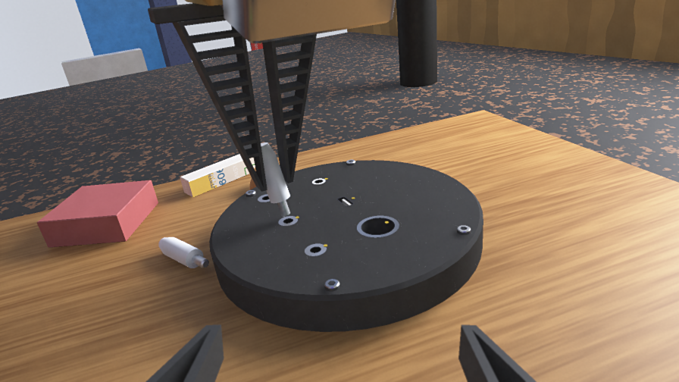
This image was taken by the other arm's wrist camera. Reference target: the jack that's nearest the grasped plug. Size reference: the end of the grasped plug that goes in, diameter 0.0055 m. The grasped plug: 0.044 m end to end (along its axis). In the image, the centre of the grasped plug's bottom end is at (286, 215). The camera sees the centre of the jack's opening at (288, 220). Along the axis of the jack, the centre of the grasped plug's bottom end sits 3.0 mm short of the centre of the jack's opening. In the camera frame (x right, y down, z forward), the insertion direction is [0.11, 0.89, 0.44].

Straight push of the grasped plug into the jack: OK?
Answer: Not yet. Swing the grasped plug's tail end 8° right and 7° closer to the camera, pivoting on its leading end. Shift the grasped plug 1 mm right and 2 mm closer to the camera. Then slide it straight in.
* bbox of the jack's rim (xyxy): [283, 218, 293, 223]
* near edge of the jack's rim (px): (288, 223)
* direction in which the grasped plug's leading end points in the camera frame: [0.27, 0.90, 0.35]
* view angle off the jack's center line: 62°
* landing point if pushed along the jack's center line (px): (287, 219)
